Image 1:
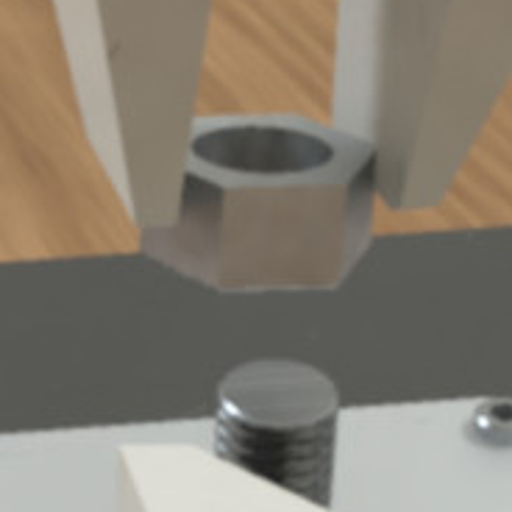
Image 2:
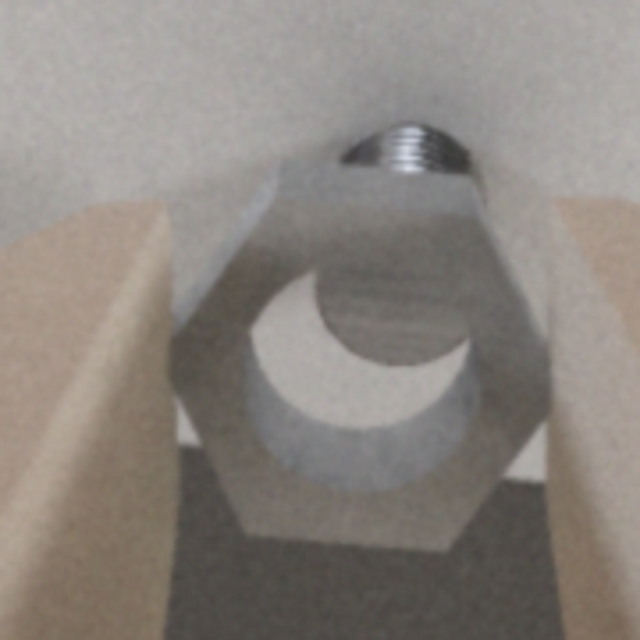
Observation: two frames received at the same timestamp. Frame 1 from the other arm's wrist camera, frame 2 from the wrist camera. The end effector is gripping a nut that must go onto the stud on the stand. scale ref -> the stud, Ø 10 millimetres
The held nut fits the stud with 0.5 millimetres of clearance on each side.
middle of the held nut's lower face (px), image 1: x=255, y=250
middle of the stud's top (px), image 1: x=278, y=390
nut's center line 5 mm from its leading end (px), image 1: x=259, y=191
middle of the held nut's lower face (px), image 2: x=360, y=323
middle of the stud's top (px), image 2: x=399, y=289
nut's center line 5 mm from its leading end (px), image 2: x=361, y=354
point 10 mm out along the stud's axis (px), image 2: x=393, y=367
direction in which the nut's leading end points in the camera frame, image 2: [0.02, -0.17, 0.99]
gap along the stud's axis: 1.2 cm
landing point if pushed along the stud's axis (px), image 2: x=371, y=237
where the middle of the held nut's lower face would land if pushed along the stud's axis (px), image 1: x=248, y=372
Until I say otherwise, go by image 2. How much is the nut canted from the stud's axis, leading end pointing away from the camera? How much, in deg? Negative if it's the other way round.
7
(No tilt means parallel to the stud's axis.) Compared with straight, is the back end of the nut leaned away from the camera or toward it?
Toward the camera
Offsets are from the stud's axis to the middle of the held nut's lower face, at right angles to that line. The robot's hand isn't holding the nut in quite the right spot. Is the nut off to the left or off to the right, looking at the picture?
It's off to the left.
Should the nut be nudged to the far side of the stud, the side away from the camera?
Yes
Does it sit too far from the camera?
No.
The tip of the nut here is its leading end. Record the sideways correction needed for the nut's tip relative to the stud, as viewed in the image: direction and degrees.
Right, 3°
